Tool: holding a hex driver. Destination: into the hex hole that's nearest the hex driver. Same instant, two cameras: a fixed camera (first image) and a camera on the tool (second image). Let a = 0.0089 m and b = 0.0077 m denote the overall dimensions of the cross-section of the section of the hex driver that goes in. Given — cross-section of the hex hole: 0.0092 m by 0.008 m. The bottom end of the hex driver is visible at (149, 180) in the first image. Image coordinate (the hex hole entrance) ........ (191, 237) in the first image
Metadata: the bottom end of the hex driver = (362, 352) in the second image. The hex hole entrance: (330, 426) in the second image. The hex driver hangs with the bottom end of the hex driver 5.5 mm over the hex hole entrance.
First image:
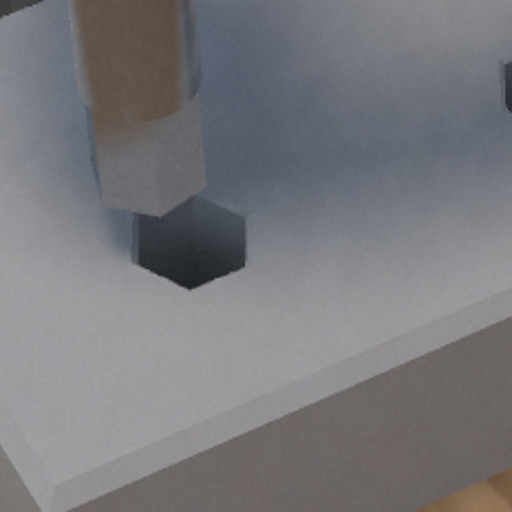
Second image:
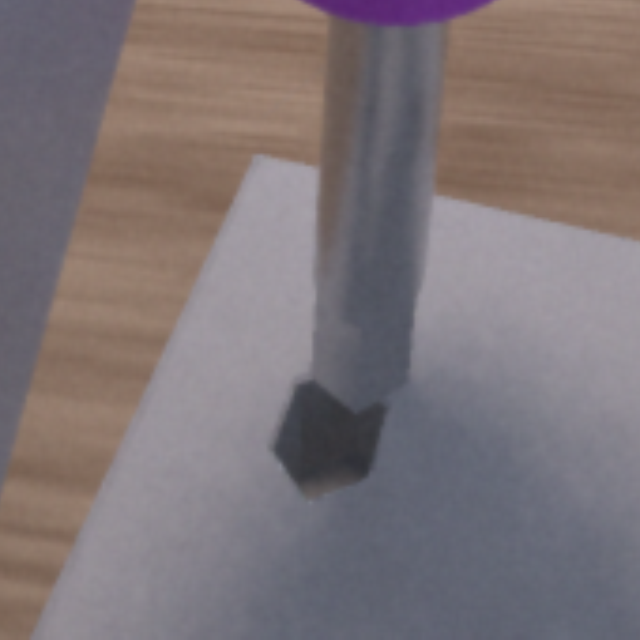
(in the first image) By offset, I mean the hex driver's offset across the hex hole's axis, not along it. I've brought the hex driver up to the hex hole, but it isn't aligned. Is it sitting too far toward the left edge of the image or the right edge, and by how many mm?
The left edge, 3.1 mm

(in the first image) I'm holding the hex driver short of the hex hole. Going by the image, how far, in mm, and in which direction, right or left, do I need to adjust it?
3.1 mm, right

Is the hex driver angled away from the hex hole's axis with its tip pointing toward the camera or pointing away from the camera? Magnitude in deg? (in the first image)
toward, 6°

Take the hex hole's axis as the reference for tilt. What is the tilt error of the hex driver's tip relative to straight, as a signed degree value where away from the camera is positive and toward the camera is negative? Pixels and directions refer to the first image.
-6°

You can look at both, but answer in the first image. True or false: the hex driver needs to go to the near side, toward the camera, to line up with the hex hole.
True

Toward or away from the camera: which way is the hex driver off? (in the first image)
Away from the camera

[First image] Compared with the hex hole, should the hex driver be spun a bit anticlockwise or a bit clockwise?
clockwise

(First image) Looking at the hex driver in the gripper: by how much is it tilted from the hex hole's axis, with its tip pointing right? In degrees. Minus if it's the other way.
3

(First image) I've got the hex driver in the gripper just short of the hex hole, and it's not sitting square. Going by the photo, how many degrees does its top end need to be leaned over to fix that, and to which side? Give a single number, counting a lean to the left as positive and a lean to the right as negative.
-3°
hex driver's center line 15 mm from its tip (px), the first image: (134, 27)
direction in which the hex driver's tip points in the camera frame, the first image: [0.09, 0.74, 0.66]
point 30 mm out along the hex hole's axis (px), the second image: (305, 139)
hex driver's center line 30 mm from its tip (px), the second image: (385, 67)
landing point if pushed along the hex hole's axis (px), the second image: (366, 400)
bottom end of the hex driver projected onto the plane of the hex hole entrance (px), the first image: (149, 229)
